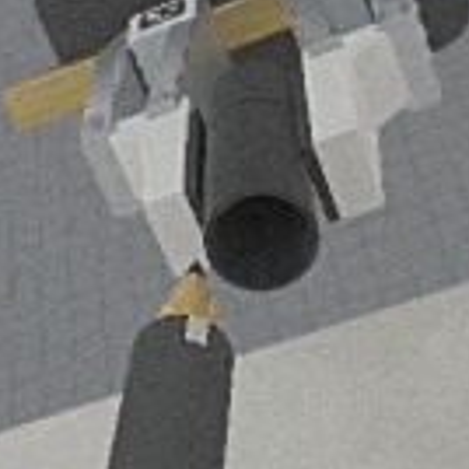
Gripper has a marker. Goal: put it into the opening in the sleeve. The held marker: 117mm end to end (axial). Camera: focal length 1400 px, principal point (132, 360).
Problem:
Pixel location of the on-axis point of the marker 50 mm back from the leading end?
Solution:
(170, 440)
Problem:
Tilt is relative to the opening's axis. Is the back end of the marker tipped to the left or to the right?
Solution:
left
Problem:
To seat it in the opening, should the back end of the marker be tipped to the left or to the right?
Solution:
right
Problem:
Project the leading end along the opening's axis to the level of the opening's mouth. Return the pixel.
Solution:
(197, 236)
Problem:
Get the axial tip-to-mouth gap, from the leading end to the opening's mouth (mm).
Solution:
10.4 mm
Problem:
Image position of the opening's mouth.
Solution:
(261, 240)
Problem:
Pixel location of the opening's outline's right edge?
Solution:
(312, 240)
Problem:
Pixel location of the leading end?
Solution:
(196, 264)
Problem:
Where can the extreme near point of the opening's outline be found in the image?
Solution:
(261, 194)
